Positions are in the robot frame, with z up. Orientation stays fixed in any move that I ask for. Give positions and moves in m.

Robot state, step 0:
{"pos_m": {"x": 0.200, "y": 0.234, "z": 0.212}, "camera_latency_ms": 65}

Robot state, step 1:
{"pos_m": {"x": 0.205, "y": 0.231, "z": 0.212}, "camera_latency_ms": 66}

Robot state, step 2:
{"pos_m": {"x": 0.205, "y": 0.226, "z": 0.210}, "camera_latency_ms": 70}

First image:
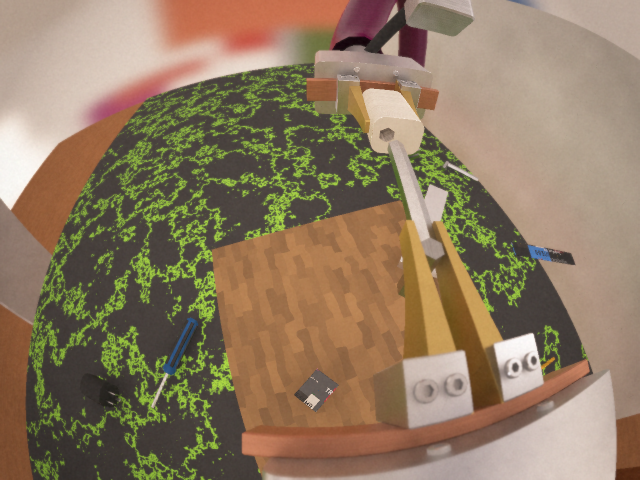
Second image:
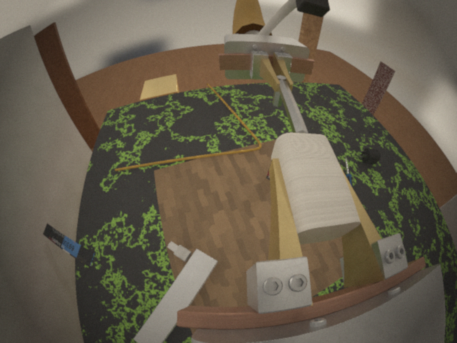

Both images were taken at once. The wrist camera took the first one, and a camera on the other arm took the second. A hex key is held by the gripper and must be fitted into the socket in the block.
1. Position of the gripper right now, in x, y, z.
{"x": 0.205, "y": 0.226, "z": 0.210}

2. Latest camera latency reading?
70 ms

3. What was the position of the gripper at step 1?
{"x": 0.205, "y": 0.231, "z": 0.212}
